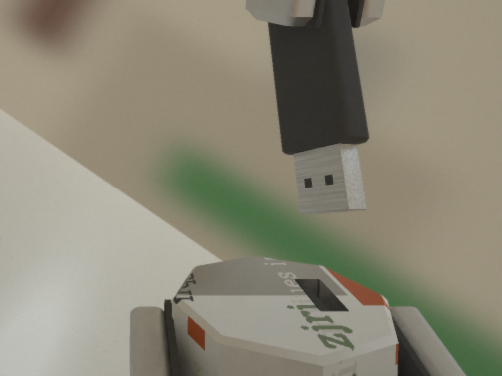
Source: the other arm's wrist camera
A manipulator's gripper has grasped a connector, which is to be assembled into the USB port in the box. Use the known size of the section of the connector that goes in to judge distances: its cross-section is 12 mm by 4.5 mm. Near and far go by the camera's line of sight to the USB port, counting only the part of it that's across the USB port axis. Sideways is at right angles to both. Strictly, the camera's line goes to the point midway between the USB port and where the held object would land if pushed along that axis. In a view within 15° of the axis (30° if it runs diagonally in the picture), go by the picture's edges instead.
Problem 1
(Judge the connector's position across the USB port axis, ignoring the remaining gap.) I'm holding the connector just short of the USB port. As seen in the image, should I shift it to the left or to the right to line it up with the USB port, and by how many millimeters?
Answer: To the left, 1.6 mm

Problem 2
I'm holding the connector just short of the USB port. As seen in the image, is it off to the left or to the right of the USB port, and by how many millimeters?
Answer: To the right, 1.6 mm

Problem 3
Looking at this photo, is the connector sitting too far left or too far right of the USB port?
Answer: It's sitting too far right.

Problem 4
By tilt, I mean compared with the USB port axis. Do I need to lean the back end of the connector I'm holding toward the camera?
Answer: Yes.

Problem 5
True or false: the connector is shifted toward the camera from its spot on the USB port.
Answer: False

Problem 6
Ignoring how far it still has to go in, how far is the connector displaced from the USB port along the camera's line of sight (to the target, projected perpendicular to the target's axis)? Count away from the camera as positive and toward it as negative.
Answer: +5.2 mm

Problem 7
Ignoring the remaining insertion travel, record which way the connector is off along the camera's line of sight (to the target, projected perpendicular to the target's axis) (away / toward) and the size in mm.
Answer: Away, 5.2 mm

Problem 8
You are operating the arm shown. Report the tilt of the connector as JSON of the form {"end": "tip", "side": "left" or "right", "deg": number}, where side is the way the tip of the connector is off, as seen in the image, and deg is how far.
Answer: {"end": "tip", "side": "right", "deg": 9}
